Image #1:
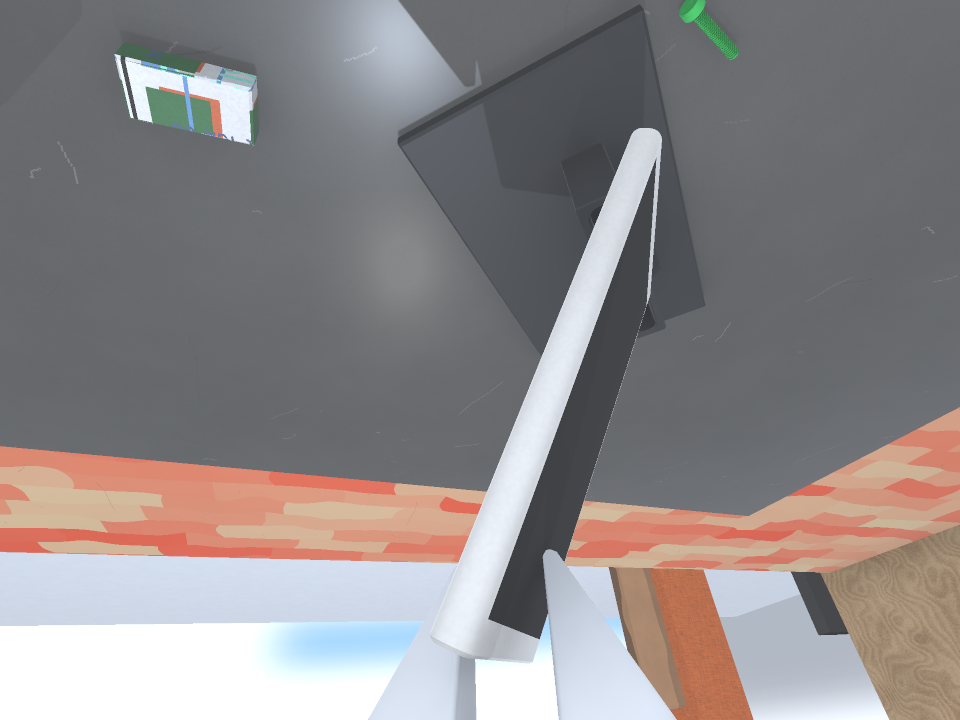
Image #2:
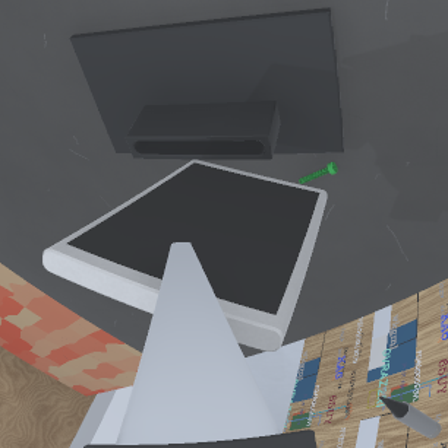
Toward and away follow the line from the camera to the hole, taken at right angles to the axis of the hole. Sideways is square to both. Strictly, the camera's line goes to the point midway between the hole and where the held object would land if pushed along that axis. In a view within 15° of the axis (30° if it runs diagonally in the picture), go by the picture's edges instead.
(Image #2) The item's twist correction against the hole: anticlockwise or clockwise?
The twist correction is anticlockwise.

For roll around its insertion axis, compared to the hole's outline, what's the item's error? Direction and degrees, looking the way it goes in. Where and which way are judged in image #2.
Clockwise 14°

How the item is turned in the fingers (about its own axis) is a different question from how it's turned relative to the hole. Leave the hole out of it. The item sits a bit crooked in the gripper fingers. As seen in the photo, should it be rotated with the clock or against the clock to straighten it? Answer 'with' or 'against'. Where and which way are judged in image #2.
with

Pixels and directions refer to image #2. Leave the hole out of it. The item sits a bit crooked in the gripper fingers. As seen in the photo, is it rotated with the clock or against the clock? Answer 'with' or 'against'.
against

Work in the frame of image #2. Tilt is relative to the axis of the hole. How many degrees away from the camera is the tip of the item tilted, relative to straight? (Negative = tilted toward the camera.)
28°

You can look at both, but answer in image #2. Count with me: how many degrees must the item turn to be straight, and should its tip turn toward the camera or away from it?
28 degrees, toward the camera.

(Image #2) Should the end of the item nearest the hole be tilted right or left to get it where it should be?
left

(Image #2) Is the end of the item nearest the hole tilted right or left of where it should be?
right

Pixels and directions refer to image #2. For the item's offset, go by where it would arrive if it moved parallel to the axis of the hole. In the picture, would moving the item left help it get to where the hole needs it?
Yes

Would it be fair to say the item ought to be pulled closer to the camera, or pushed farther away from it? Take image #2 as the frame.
pushed
